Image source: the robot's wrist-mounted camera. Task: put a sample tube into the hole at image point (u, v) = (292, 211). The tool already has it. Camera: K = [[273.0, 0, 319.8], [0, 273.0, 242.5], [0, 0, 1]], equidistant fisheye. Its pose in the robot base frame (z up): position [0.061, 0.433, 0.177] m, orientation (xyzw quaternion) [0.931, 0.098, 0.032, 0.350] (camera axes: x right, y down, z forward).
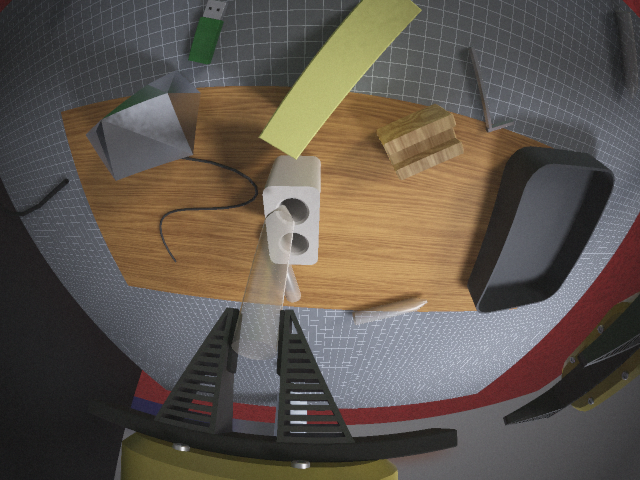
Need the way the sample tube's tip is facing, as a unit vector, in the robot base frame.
[0.01, 0.00, -1.00]

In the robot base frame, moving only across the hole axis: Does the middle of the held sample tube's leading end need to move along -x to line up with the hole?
no

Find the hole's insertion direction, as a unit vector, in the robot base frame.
[0.00, 0.00, -1.00]

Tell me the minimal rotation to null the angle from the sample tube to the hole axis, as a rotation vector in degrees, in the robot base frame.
[0, 1, 0]

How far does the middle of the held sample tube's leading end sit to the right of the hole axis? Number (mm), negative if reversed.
-5.7

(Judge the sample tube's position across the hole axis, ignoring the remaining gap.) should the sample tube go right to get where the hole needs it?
yes

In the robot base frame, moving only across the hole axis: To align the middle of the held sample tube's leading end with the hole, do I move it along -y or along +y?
-y

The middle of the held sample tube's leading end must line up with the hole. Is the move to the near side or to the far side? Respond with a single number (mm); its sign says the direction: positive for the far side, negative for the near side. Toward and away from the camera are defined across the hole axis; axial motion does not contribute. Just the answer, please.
8.0
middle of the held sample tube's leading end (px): [282, 208]
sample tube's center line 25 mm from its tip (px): [276, 237]
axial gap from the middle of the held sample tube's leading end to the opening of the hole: 9.4 mm
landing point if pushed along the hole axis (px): [284, 198]
